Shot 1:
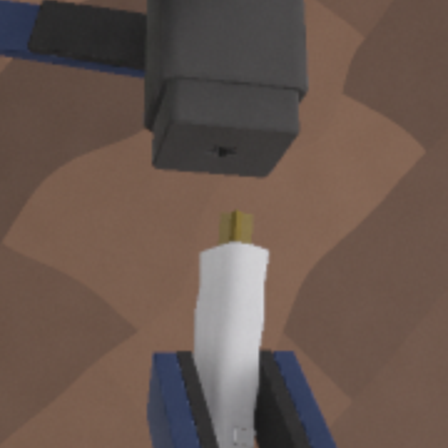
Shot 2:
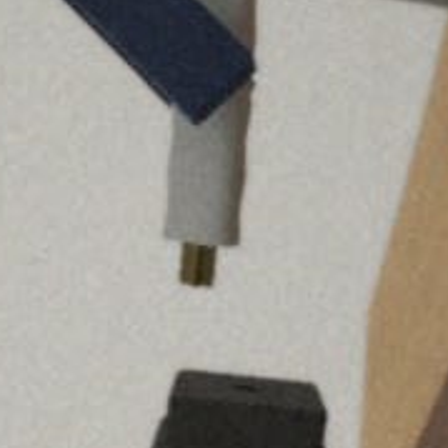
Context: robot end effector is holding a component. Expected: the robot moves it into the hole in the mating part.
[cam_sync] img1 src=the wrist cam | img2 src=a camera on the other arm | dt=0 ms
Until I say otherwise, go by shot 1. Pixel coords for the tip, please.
(236, 215)
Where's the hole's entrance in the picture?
(222, 152)
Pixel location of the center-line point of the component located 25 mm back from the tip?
(222, 397)
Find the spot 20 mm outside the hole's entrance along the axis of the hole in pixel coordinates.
(221, 283)
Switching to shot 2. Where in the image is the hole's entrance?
(247, 388)
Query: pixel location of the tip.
(196, 285)
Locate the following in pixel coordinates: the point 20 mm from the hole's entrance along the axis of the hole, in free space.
(264, 229)
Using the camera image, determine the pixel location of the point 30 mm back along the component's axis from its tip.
(215, 43)
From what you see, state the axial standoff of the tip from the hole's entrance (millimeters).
12 mm
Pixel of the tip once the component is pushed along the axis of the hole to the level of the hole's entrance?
(187, 381)
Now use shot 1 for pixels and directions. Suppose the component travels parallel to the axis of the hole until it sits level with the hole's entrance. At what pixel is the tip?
(236, 132)
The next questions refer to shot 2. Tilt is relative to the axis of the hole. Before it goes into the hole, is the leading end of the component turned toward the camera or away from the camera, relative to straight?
away
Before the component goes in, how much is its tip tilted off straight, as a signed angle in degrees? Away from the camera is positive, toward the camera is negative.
+4°
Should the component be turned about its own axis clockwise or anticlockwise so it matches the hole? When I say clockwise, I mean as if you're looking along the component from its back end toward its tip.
anticlockwise
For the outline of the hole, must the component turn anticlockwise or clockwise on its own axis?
anticlockwise
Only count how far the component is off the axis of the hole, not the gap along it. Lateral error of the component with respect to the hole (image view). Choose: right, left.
Left
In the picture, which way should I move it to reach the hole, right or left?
right
